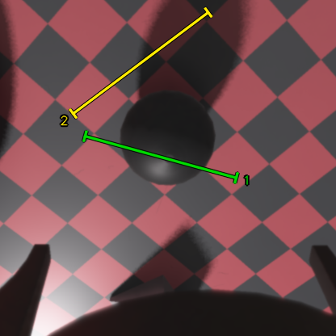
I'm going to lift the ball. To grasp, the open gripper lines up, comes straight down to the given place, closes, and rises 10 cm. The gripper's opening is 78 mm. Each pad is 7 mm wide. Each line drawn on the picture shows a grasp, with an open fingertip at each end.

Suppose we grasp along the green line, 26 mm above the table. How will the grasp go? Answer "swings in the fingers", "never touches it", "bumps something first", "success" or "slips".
success
